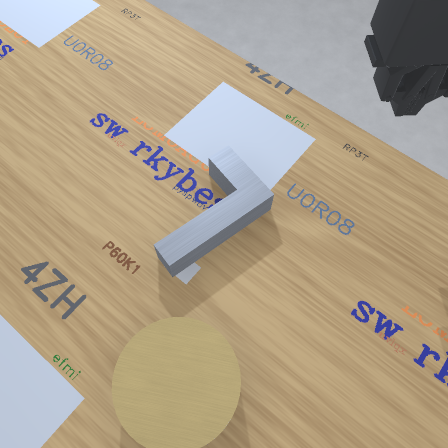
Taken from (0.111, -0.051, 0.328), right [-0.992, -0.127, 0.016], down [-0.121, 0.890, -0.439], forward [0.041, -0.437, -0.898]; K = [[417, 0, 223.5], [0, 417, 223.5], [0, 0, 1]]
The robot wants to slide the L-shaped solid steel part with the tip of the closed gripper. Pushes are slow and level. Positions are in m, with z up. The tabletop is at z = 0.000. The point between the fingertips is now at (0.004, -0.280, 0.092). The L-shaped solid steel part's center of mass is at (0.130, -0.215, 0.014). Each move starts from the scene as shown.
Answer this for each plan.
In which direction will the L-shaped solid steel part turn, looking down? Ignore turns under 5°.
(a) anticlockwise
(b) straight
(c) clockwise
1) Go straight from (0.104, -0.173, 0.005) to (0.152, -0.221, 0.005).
c
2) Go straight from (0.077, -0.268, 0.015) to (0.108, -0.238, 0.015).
b
